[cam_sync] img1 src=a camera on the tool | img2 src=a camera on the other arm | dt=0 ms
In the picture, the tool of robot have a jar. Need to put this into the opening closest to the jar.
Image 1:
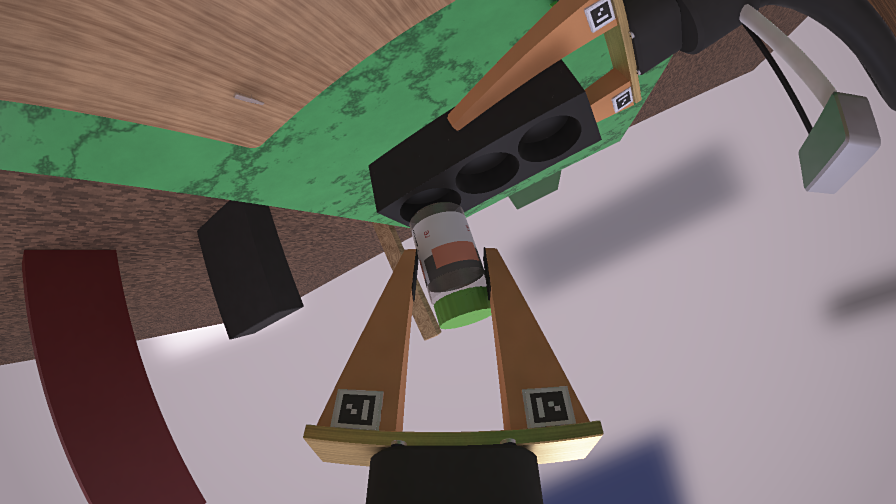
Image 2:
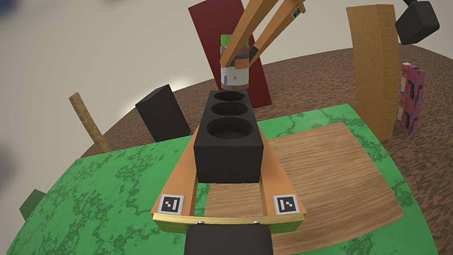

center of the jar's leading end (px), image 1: (435, 215)
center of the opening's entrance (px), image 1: (430, 206)
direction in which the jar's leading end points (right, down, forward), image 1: [-0.28, -0.88, 0.38]
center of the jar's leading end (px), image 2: (234, 87)
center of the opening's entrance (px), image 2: (229, 95)
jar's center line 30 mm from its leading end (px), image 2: (234, 63)
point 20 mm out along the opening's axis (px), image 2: (229, 80)
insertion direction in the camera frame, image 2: [0.00, 0.88, 0.48]
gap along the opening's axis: 11.6 mm
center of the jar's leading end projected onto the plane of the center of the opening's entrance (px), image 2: (234, 97)
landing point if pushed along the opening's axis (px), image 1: (431, 199)

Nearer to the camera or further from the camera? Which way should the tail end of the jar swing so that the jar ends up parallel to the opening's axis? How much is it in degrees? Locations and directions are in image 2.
further, 1°

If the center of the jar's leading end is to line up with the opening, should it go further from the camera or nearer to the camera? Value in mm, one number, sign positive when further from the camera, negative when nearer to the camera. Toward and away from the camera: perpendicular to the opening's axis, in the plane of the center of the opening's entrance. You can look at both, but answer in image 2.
4.7

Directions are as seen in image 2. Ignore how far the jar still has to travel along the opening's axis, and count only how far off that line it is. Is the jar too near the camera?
Yes

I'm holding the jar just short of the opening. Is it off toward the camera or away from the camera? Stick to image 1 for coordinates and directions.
It's off toward the camera.
